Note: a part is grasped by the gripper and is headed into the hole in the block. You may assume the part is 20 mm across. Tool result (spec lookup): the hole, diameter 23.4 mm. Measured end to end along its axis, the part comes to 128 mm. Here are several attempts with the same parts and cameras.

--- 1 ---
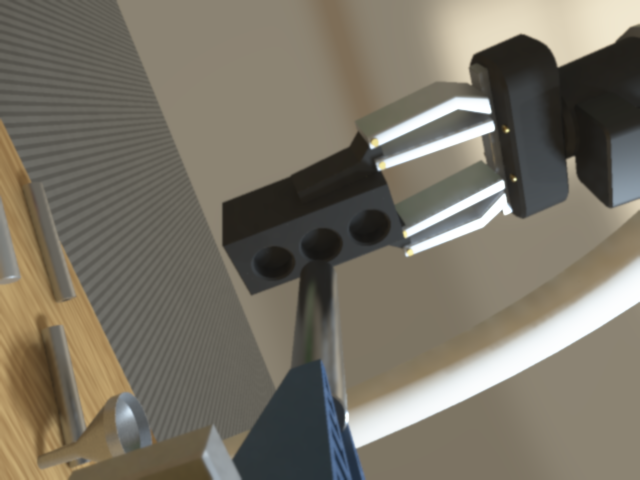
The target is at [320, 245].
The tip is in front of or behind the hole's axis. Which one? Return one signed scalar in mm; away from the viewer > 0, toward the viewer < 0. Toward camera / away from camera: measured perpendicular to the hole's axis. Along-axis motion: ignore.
+0.1
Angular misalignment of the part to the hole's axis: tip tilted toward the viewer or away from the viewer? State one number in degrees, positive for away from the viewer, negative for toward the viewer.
+19
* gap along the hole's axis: 27.5 mm

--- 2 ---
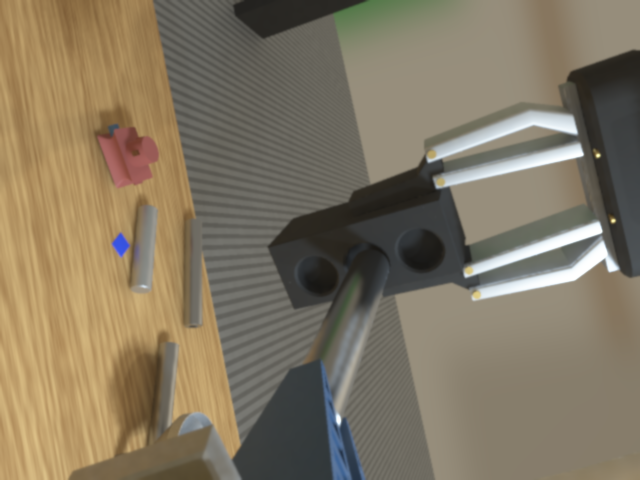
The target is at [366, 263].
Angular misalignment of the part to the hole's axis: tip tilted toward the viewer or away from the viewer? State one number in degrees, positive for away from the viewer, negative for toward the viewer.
+3
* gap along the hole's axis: 2.8 mm

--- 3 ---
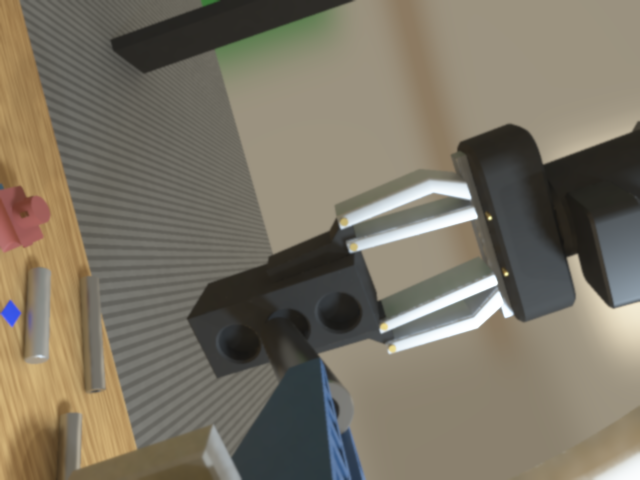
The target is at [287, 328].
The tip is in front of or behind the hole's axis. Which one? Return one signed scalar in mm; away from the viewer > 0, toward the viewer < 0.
+2.9
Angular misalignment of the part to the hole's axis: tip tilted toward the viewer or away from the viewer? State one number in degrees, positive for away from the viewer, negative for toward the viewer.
+21
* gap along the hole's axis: 4.1 mm

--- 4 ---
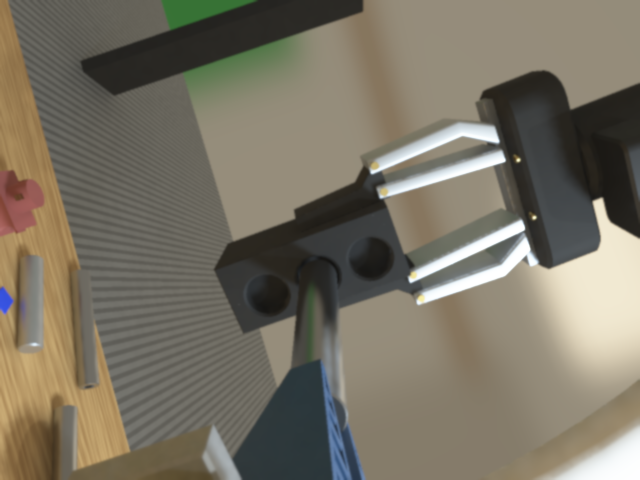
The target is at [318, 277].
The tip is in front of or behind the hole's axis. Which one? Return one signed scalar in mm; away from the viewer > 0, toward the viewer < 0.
0.0
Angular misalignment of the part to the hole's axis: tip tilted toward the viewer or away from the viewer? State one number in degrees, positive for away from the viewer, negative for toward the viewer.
0
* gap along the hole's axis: 0.1 mm

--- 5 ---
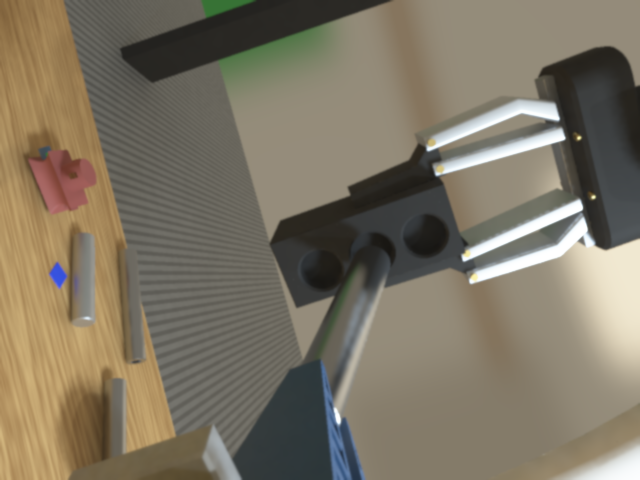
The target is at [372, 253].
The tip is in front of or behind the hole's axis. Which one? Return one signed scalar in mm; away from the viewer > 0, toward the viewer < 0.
+2.1
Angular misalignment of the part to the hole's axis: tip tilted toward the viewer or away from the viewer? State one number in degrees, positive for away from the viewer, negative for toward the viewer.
-2
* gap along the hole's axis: 9.5 mm

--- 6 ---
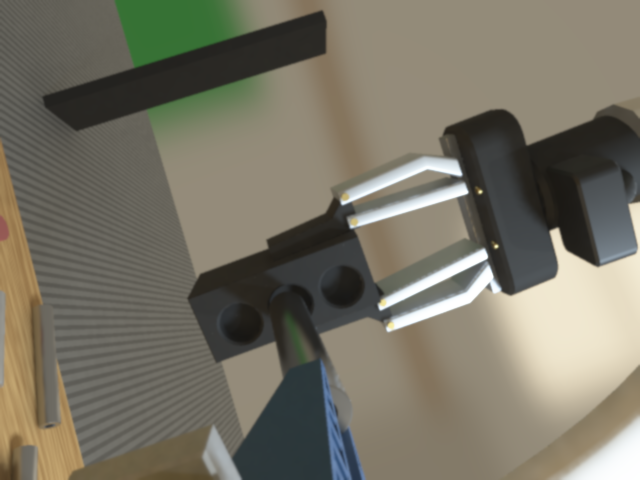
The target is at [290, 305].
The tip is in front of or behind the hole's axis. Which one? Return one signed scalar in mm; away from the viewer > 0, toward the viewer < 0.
+0.8
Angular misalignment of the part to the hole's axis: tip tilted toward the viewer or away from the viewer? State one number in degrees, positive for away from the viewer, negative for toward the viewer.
+5
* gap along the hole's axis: 3.9 mm

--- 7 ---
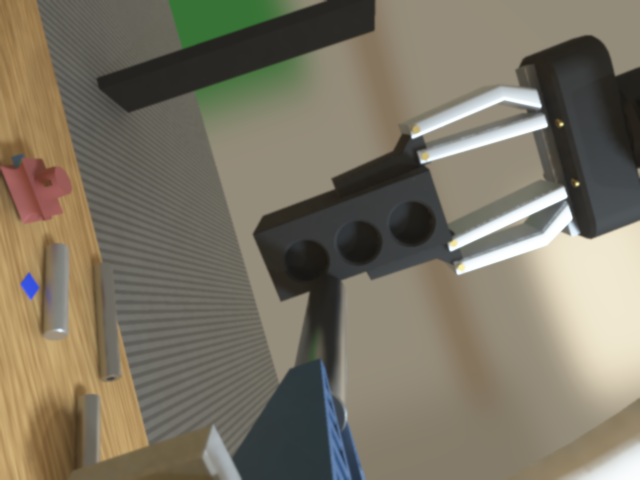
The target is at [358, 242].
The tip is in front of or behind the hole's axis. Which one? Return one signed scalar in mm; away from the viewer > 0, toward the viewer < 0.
+26.5
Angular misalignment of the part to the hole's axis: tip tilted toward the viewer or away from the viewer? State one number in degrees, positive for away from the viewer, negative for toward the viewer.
+2
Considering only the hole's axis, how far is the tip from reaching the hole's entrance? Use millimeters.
Hard to tell when looking along the axis: probably 0 to 11 mm. A look from the side would settle it.

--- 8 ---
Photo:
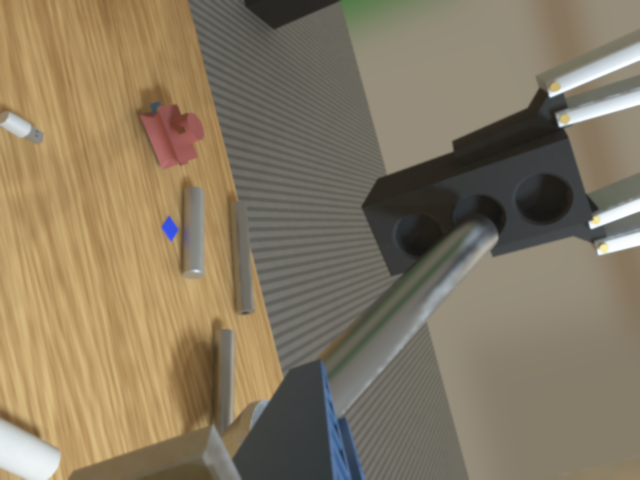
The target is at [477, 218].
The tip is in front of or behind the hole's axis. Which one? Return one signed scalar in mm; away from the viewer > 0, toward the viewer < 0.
+3.5
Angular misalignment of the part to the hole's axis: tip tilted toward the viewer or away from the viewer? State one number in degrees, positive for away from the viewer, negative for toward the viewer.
-11
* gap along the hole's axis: 7.7 mm
